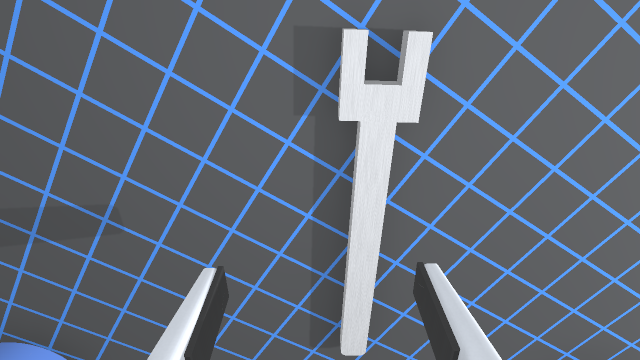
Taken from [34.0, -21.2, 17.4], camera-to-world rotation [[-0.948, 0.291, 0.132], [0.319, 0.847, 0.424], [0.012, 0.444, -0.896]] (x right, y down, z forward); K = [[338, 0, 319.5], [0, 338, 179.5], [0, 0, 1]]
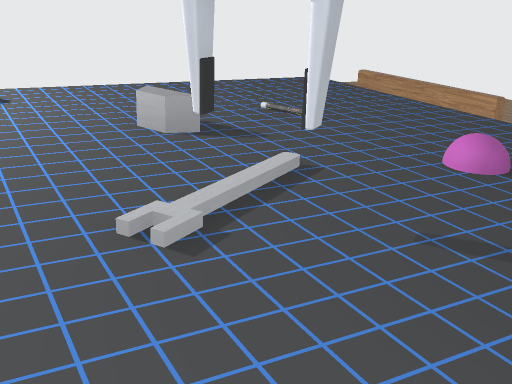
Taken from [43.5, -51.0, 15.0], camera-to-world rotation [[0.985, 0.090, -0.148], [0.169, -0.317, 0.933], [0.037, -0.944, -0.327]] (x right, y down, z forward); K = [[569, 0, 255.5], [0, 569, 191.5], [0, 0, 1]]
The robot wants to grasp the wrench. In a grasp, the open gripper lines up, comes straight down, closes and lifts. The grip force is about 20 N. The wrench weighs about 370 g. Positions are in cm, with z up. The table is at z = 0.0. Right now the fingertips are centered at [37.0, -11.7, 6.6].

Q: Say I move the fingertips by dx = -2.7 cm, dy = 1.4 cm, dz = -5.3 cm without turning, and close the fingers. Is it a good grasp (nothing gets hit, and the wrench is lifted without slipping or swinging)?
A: No.

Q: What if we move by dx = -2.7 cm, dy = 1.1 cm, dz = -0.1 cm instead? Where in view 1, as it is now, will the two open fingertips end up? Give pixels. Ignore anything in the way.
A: [297, 281] and [481, 277]

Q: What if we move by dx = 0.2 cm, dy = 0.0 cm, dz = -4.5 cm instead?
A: [242, 222] and [388, 219]

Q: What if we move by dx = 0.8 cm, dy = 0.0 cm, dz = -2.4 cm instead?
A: [224, 249] and [385, 246]

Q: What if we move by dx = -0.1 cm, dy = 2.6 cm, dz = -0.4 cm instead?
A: [255, 314] and [425, 310]

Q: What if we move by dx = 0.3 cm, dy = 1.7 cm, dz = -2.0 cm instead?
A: [246, 278] and [405, 275]

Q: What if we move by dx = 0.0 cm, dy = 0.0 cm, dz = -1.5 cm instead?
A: [233, 257] and [405, 253]

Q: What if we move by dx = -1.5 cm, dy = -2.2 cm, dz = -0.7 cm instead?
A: [239, 219] and [434, 215]
